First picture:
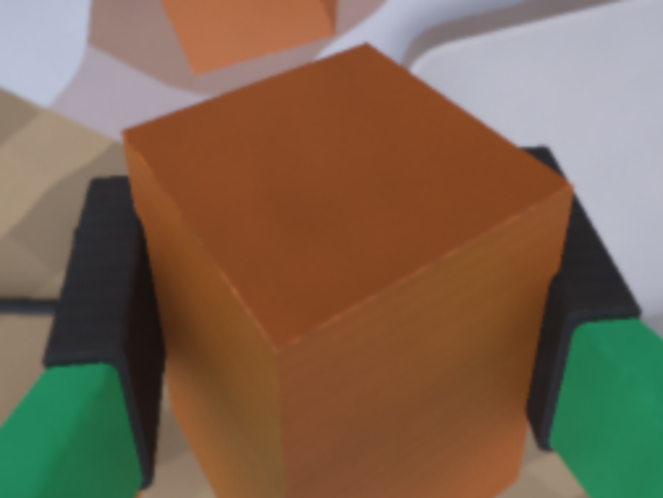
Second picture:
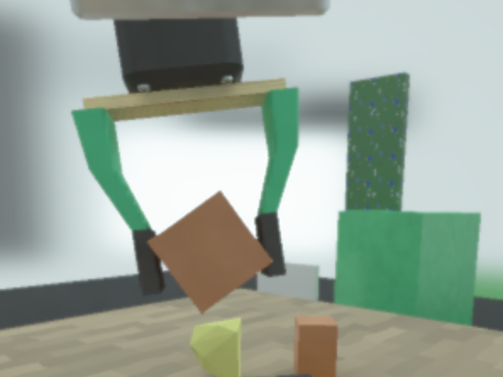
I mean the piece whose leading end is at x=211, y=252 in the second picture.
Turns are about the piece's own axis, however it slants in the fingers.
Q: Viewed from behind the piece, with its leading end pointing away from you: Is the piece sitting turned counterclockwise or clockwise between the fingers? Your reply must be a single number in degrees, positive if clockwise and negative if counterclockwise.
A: 28
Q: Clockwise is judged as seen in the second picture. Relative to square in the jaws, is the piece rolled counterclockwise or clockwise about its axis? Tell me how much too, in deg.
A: 28 degrees counterclockwise
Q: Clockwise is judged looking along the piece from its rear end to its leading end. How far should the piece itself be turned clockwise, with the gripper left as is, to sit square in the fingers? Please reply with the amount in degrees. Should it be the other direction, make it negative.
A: -28
